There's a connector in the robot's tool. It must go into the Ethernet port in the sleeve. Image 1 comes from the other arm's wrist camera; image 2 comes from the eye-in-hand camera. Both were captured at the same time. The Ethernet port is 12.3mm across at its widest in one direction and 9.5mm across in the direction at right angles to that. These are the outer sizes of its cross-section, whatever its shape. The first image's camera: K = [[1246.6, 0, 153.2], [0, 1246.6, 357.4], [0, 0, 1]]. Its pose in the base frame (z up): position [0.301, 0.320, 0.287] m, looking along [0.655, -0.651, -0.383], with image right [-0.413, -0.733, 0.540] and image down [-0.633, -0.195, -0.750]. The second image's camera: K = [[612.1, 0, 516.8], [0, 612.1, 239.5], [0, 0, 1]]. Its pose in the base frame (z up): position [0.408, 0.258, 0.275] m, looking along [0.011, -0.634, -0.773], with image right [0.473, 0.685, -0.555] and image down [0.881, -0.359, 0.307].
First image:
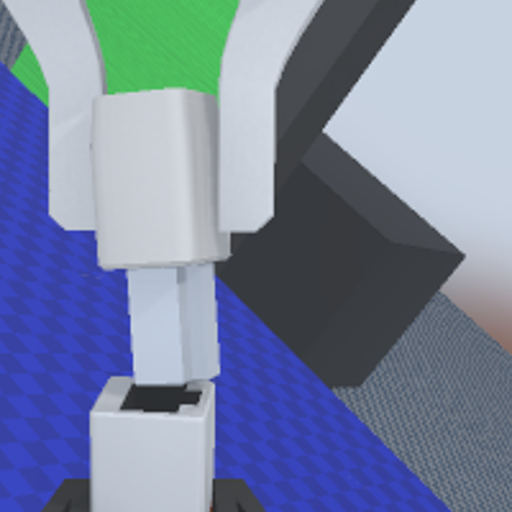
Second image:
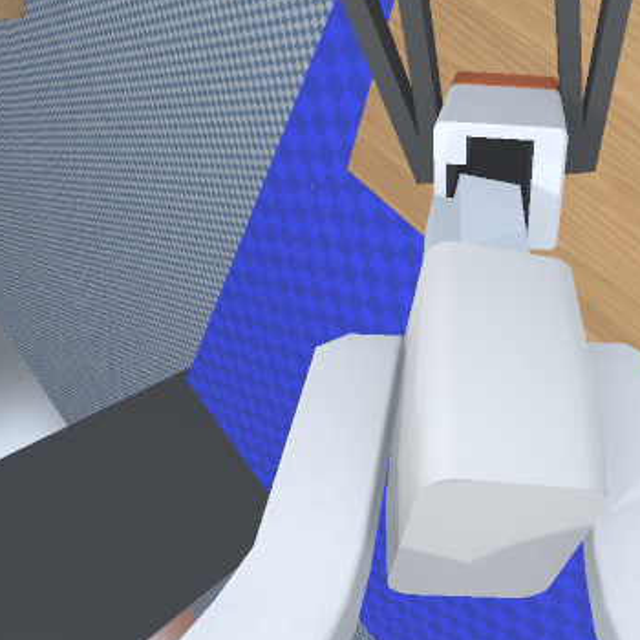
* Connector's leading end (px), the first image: (174, 378)
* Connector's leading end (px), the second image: (477, 220)
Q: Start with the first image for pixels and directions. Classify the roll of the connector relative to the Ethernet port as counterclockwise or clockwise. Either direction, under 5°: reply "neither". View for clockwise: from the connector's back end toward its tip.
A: Clockwise
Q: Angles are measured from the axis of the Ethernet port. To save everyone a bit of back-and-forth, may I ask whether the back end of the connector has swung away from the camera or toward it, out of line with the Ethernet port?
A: Away
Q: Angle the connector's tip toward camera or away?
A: away
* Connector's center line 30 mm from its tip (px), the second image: (487, 461)
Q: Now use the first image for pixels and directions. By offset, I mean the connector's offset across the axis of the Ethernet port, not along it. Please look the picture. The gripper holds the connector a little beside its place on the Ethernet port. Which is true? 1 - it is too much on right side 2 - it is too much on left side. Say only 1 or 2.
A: 1
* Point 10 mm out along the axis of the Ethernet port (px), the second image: (494, 232)
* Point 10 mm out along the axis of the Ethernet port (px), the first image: (155, 320)
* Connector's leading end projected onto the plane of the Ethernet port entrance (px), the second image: (478, 214)
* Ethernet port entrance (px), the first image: (154, 395)
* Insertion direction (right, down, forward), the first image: [0.00, 0.95, 0.30]
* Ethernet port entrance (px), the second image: (498, 190)
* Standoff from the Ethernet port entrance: 1 mm
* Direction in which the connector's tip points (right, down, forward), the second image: [-0.07, -0.63, 0.77]
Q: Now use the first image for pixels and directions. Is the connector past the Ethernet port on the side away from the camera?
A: Yes
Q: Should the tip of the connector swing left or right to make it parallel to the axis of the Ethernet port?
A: Left
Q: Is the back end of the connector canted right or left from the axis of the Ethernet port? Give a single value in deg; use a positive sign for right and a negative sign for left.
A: -4
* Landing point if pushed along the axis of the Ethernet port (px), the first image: (174, 388)
